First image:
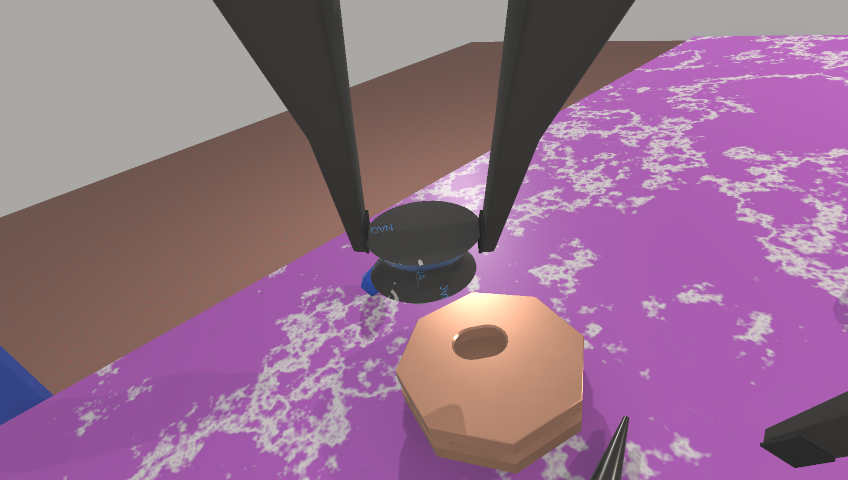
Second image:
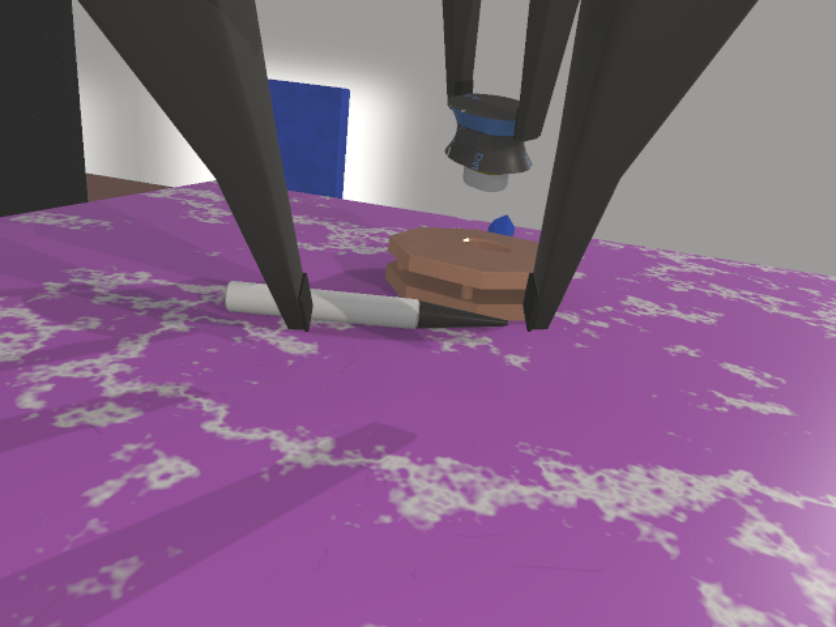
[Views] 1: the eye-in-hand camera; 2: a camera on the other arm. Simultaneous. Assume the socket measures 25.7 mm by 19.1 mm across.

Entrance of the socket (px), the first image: (479, 341)
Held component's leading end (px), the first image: (423, 288)
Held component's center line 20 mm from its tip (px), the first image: (423, 261)
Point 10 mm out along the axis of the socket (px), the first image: (477, 327)
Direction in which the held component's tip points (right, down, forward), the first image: [0.00, 0.68, 0.73]
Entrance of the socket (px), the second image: (487, 245)
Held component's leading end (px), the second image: (484, 183)
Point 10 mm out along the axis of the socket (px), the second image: (490, 225)
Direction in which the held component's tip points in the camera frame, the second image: [-0.03, 0.80, 0.59]
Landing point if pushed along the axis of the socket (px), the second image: (477, 233)
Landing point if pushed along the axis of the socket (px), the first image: (433, 327)
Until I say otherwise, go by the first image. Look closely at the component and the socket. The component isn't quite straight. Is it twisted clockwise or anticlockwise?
anticlockwise
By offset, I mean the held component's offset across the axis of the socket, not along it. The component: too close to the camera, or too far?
Too far
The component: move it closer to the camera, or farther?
Closer
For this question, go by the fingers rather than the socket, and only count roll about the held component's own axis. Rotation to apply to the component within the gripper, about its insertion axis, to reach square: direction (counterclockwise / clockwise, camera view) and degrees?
clockwise, 13.7°
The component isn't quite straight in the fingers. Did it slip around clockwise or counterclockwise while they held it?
It slipped around counterclockwise, 13.7 degrees.
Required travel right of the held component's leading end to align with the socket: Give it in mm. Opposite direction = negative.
21.5
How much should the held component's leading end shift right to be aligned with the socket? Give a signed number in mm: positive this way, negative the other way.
21.5
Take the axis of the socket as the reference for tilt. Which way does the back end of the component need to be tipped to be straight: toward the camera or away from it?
The back end needs to be tipped away from the camera.
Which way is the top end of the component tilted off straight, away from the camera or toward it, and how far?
Toward the camera, 14.6 degrees
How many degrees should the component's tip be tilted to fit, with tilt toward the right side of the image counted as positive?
9.0°
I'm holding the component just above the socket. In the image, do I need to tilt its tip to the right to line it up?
Yes
